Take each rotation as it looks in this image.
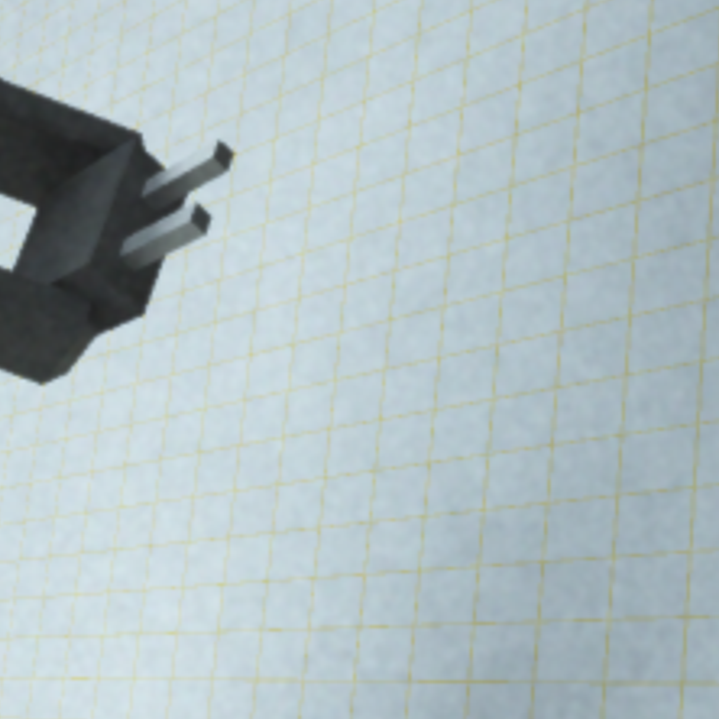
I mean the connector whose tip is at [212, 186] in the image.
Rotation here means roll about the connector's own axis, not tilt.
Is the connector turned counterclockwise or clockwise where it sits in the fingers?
Clockwise
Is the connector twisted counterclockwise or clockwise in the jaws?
Clockwise
